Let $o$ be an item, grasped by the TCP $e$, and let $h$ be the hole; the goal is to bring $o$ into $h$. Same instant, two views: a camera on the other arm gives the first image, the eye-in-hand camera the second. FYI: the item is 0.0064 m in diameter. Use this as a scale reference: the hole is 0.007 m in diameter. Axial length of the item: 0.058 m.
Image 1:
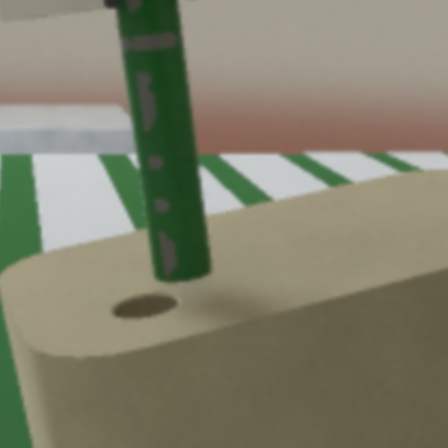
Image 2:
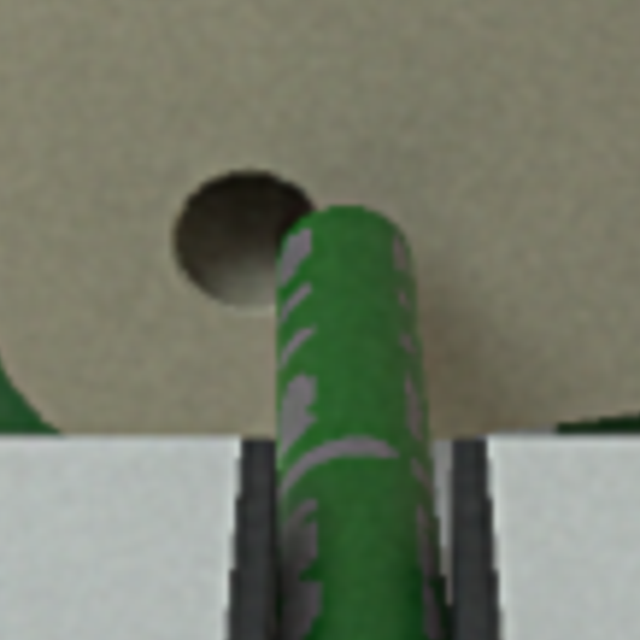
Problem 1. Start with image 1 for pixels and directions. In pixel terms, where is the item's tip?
(183, 273)
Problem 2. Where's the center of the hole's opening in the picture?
(145, 305)
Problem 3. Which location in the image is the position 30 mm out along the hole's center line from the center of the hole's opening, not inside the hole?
(96, 22)
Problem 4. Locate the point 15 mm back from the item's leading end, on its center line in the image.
(164, 135)
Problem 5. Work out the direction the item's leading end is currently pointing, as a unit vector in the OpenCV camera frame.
[0.10, 0.95, 0.28]
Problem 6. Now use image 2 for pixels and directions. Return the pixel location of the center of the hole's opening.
(250, 243)
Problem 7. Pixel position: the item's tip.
(345, 268)
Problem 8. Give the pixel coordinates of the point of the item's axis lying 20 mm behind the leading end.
(354, 464)
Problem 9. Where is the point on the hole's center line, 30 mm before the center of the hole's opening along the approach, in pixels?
(223, 560)
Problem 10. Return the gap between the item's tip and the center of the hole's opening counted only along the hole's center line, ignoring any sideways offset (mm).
2.8 mm
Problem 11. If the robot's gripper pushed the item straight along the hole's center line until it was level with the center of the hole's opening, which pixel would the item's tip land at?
(345, 244)
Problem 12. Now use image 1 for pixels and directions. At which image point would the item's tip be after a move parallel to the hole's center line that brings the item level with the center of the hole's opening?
(187, 297)
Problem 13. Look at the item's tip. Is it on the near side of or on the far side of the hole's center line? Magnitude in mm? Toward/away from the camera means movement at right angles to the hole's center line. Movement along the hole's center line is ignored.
far side, 0.3 mm
